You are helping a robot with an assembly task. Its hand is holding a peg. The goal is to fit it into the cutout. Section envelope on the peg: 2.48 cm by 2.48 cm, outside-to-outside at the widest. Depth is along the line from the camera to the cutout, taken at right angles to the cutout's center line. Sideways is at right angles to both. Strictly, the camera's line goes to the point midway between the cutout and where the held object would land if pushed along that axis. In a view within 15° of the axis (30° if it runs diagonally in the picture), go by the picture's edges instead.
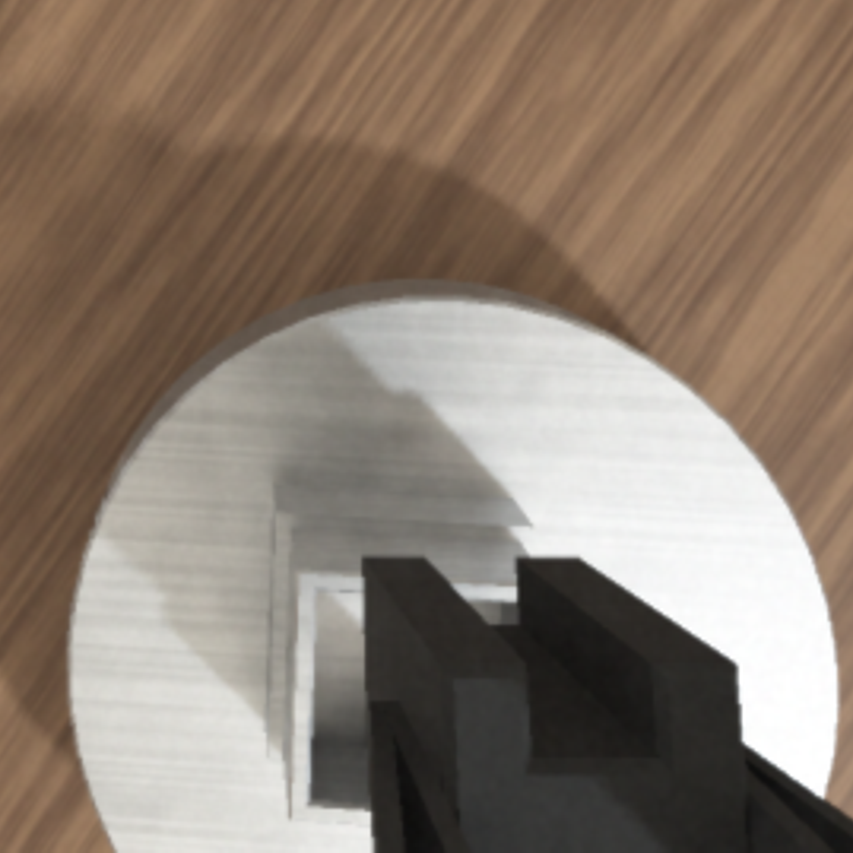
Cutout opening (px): (418, 704)
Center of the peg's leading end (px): (472, 670)
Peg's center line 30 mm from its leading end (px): (571, 793)
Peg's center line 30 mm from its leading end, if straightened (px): (549, 846)
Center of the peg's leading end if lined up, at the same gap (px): (441, 775)
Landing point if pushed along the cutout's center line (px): (446, 610)
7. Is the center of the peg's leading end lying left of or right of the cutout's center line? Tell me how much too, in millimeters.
Right, 7.5 mm
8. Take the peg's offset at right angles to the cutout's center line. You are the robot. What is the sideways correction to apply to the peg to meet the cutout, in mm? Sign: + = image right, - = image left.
-7.5 mm
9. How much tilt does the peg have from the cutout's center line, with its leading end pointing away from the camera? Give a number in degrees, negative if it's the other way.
7
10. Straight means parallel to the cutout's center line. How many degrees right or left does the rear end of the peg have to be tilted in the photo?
6° left.
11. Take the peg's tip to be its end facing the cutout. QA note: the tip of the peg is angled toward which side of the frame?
Left
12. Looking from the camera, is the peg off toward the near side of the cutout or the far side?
Near side
